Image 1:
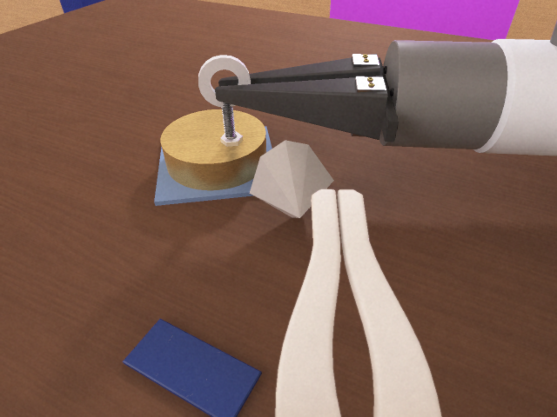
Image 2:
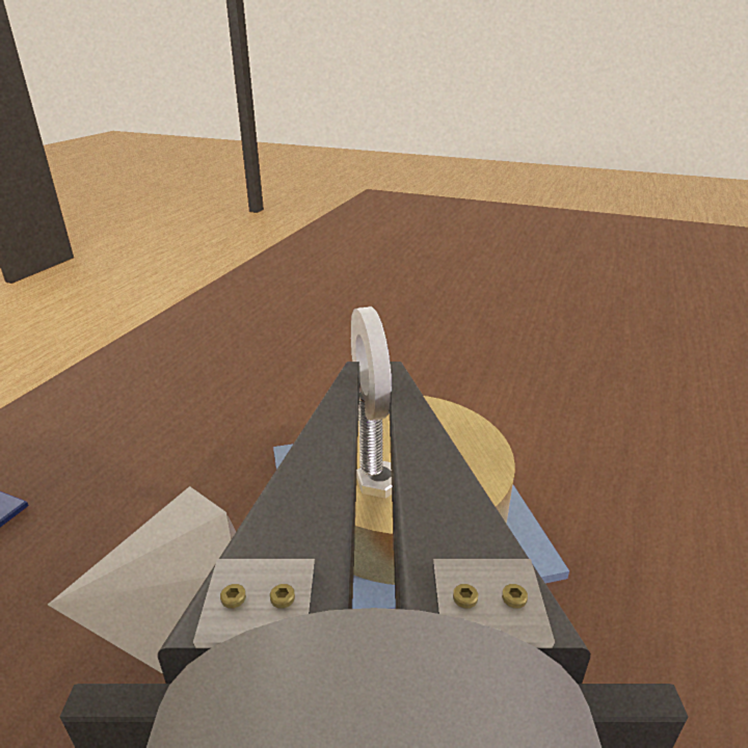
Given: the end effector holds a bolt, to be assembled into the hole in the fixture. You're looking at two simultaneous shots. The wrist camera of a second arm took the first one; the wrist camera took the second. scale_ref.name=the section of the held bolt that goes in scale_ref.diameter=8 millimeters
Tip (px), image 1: [230, 135]
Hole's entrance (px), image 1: [231, 136]
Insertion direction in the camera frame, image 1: [0.01, 0.75, 0.66]
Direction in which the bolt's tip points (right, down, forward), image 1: [0.01, 0.74, 0.67]
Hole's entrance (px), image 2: [379, 473]
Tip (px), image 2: [371, 468]
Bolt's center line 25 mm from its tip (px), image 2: [370, 407]
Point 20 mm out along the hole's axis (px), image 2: [379, 426]
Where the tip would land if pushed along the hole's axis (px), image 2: [371, 473]
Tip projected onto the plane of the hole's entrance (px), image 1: [230, 138]
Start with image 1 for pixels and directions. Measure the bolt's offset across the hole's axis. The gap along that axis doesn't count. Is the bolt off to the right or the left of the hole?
It's off to the left.
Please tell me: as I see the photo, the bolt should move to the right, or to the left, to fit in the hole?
To the right
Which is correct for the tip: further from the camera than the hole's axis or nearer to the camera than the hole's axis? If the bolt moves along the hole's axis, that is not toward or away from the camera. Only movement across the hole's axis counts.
Nearer
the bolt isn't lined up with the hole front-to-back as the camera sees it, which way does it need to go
back, away from the camera
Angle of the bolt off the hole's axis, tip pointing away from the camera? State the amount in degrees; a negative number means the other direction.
1
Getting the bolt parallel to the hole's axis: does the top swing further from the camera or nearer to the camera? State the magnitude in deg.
Further, 1°
